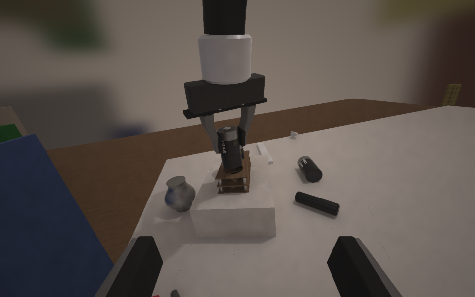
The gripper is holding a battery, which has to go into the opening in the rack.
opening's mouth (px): (233, 168)
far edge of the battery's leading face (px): (231, 160)
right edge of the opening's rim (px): (243, 167)
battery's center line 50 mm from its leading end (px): (228, 135)
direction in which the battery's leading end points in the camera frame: [0.13, 0.92, 0.38]
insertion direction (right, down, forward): [0.13, 0.92, 0.38]
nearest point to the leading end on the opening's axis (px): (232, 164)
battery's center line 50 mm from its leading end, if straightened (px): (228, 135)
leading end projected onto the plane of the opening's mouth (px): (233, 168)
